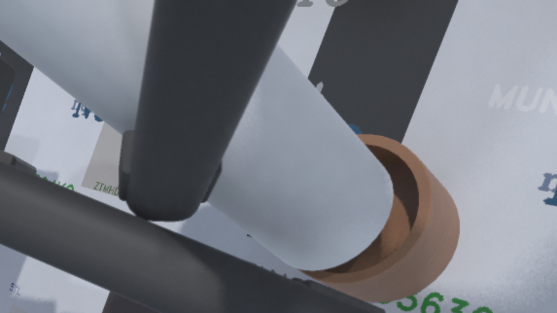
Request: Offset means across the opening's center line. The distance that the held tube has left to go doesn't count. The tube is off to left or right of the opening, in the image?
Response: Left
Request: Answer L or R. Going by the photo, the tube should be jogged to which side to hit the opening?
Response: R
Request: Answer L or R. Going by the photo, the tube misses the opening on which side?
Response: L
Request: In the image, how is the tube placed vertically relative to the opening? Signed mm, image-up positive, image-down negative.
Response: -1.8 mm
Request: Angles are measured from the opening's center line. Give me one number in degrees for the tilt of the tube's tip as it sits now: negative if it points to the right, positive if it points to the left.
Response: -4°
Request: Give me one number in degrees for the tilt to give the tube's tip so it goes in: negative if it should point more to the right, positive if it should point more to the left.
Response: +4°
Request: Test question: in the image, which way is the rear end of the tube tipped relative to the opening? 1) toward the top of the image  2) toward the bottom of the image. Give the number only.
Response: 1
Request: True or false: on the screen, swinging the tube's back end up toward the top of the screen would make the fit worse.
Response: True
